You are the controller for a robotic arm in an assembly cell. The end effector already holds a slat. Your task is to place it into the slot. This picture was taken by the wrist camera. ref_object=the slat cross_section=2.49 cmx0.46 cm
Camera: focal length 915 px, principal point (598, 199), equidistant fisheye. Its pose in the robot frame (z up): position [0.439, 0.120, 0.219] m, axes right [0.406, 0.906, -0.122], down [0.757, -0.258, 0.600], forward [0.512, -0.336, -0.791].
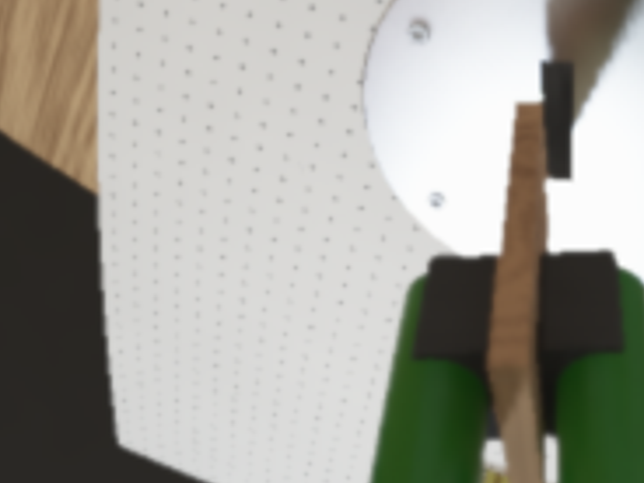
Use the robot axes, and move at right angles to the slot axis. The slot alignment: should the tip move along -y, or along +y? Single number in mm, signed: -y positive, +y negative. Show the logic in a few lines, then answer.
Move right ≈ 2.2 mm, along [0.64, 0.76, 0.00]
Move to the far side ≈ -0.8 mm, along [0.76, -0.64, 0.00]
y: 2.2 × 0.76 + -0.8 × -0.64 = 2.2 mm
=> -2.2
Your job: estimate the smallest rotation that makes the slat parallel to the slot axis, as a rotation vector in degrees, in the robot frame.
[9, -1, 0]
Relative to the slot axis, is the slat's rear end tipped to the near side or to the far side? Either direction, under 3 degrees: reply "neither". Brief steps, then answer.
Tip at (533, 161)
50 mm back along its center line: (521, 366)
If it were straight, that would be at (467, 374)
The difference has a component of 19.4 px to the near side
At about 4.84 px/mm, that's 19.4 / 4.84 = 4.0 mm
Its rear end leans asin(4.0 / 50) = 5° that way, so its tip points to the far side
=> Near side
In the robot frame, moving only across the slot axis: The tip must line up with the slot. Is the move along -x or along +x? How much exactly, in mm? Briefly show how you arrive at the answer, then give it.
Move right ≈ 2.2 mm, along [0.64, 0.76, 0.00]
Move to the far side ≈ -0.8 mm, along [0.76, -0.64, 0.00]
x: 2.2 × 0.64 + -0.8 × 0.76 = 0.8 mm
=> 0.8 mm +x
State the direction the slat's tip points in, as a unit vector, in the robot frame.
[-0.02, -0.15, -0.99]
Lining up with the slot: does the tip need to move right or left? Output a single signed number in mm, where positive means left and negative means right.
-2.2
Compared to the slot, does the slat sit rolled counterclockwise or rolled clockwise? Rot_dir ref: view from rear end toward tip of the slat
Counterclockwise
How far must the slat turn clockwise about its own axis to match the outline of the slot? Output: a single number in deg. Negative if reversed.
3
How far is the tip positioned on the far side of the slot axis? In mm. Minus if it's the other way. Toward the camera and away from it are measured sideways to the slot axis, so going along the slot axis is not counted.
0.8
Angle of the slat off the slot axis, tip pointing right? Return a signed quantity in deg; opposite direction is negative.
-8
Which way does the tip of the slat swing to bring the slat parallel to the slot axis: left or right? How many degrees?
8 degrees right
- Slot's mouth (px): (557, 123)
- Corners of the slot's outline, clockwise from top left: (539, 59), (574, 62), (574, 183), (542, 180)
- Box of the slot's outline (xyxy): [539, 59, 574, 183]
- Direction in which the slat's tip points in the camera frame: [-0.03, -0.57, 0.82]
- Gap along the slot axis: 12.4 mm
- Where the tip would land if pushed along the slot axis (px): (545, 123)
